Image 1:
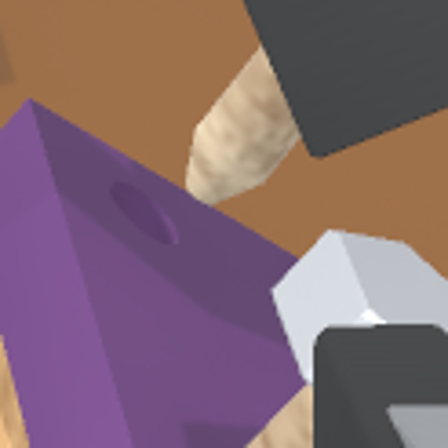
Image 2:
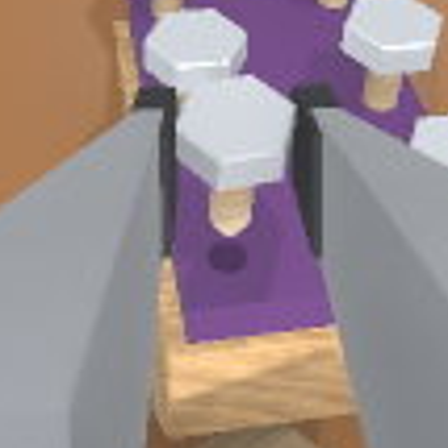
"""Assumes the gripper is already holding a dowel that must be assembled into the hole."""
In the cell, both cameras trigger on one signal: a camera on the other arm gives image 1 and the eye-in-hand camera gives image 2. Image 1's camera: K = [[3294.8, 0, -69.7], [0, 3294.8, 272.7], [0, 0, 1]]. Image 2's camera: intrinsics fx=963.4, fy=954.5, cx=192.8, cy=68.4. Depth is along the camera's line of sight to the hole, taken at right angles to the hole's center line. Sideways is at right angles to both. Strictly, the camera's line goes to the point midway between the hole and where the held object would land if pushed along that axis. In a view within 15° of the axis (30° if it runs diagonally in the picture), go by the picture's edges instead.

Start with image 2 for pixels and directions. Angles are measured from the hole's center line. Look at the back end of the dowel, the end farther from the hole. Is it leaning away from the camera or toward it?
Toward it
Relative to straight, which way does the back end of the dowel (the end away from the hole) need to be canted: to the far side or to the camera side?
Far side
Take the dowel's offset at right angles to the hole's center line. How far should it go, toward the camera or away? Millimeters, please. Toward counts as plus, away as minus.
+3 mm
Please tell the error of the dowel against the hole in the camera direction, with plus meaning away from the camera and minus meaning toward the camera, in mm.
+3 mm
